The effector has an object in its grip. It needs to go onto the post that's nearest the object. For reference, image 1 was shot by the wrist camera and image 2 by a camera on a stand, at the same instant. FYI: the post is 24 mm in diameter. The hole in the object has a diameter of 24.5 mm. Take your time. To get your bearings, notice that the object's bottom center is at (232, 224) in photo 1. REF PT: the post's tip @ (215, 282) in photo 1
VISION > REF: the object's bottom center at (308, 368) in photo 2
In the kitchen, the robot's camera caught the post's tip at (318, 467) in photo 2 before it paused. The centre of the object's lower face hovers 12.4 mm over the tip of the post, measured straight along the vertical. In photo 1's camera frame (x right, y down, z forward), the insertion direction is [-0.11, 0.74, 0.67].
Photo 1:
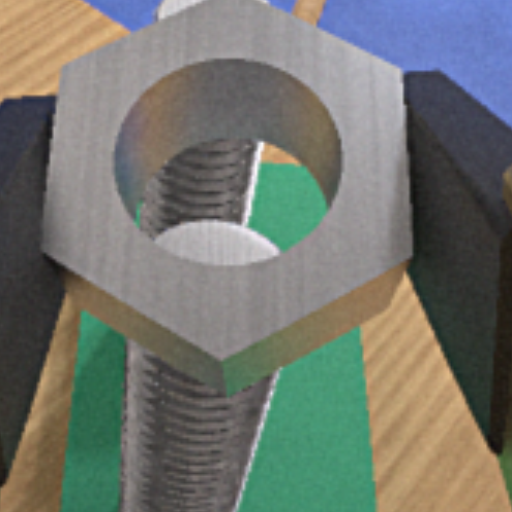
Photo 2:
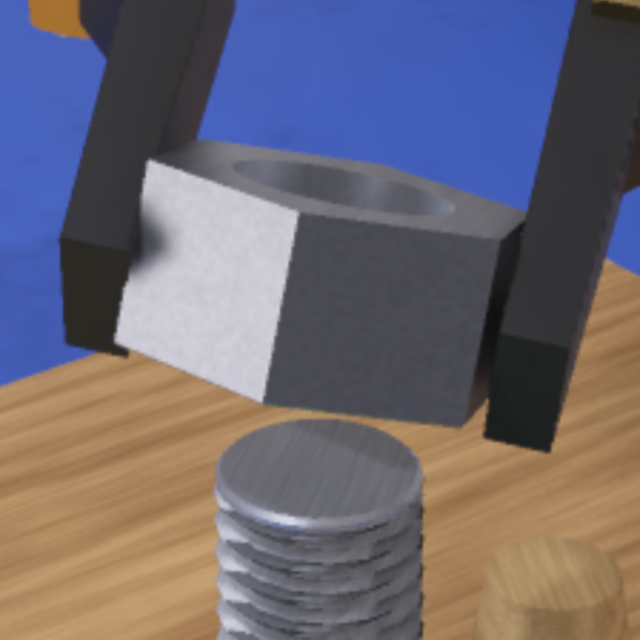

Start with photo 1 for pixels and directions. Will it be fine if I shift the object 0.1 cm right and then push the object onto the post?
No. That move goes the wrong way. Swing the object's top 5° right and 19° away from the camera, pivoting on its bottom. Shift the object 0.1 cm left. Then push it straight on.
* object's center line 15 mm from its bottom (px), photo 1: (229, 177)
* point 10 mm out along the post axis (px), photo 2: (317, 387)
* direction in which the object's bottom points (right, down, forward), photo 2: [-0.18, 0.98, 0.14]
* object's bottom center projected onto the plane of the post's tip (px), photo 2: (309, 467)
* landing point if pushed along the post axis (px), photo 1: (222, 281)
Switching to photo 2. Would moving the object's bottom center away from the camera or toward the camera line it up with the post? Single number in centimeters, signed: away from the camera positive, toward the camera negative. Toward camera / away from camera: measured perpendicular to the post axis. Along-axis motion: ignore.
0.0
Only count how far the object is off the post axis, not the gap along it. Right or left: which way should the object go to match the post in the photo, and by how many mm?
Right, 1 mm
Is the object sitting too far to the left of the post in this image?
Yes
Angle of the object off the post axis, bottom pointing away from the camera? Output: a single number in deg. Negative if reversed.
-16
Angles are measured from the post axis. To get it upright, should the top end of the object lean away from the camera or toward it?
toward
